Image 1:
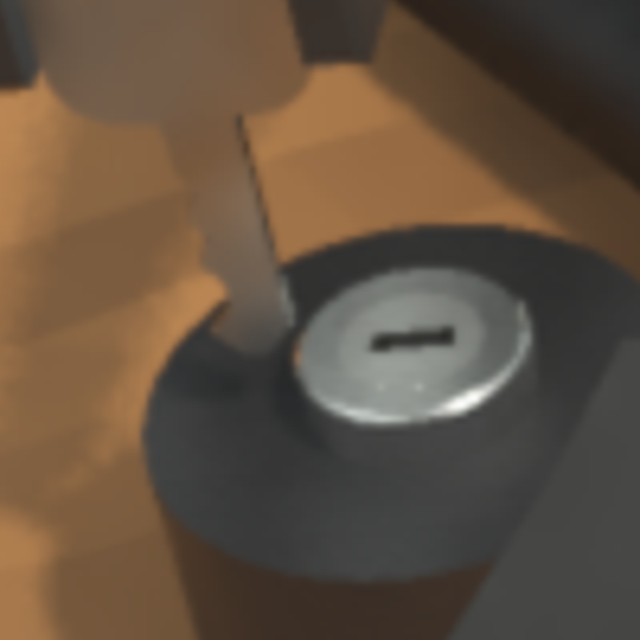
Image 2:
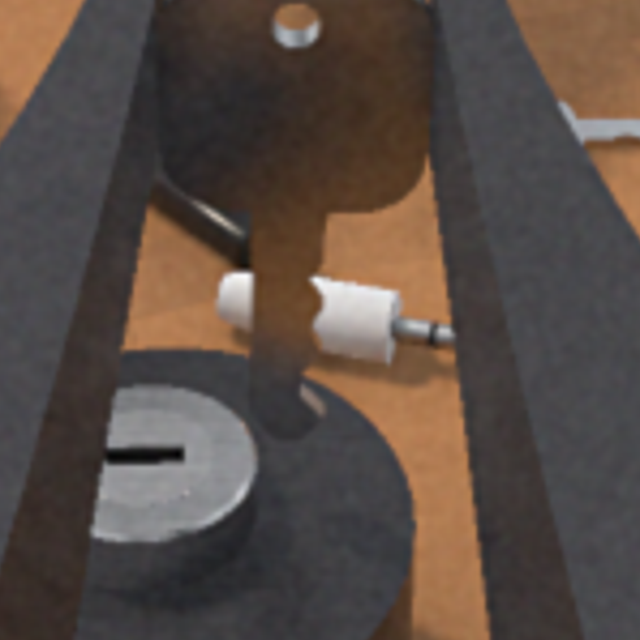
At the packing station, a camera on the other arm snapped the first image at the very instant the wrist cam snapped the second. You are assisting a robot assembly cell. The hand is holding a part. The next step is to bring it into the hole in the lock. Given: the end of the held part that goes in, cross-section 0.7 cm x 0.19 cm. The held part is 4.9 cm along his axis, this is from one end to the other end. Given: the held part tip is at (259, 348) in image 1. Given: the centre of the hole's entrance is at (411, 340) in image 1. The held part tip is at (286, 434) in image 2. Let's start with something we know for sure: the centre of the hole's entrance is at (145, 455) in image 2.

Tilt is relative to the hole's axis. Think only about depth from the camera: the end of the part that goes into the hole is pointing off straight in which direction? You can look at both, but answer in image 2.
Away from the camera

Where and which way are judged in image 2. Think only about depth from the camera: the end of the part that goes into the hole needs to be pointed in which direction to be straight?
Toward the camera

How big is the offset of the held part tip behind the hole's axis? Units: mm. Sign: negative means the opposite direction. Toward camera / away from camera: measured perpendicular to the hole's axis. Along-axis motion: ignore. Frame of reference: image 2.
0.6

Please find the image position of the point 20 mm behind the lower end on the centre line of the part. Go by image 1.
(211, 169)

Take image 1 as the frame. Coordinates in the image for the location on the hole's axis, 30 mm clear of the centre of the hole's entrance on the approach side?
(355, 72)

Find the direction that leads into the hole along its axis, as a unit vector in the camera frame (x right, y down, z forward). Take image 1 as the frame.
[0.05, 0.77, 0.64]

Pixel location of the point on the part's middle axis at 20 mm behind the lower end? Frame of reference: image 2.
(290, 261)

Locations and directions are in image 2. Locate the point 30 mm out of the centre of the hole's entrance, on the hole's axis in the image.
(131, 184)

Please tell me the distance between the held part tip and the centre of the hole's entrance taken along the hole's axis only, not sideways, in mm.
1.5

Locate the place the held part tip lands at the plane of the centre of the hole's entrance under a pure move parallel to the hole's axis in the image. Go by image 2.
(286, 446)

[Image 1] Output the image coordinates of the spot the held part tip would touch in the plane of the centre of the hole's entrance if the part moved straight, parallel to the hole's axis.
(262, 360)

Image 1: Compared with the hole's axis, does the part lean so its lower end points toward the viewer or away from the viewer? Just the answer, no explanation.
Toward
